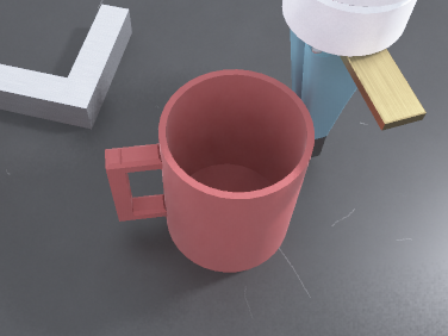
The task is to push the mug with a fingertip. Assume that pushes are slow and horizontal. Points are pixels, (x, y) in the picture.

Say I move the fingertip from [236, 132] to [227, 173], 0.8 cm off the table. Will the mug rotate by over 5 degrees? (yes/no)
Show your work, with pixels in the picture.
In the picture, it goes mostly down.
The center of mass is at [219, 184]. Projected to the push's height, it's at [217, 209].
The push's line passes through the center of mass.
Pushing down, through the center of mass, slides it with almost no turn.
Answer: no
